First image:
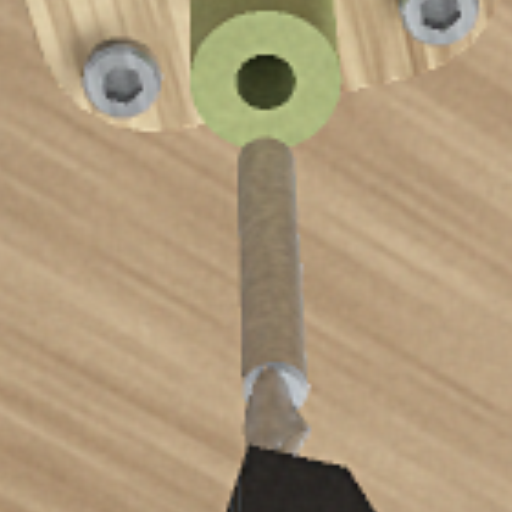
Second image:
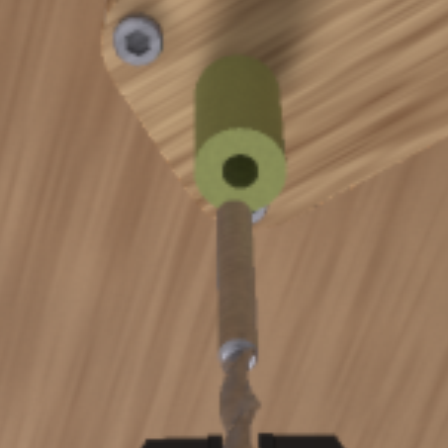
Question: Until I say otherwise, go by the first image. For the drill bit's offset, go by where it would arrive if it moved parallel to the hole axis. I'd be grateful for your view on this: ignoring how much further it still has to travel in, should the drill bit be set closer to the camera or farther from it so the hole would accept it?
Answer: closer
